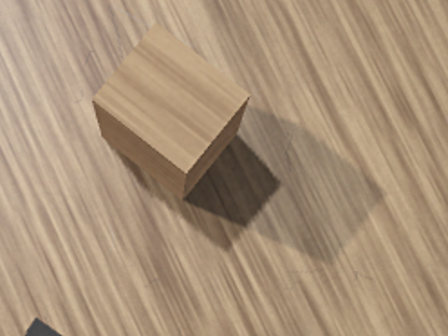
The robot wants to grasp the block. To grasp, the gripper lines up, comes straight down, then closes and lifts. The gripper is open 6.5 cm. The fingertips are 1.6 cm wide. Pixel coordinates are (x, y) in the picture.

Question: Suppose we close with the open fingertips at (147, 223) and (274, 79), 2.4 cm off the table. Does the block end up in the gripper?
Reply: Yes
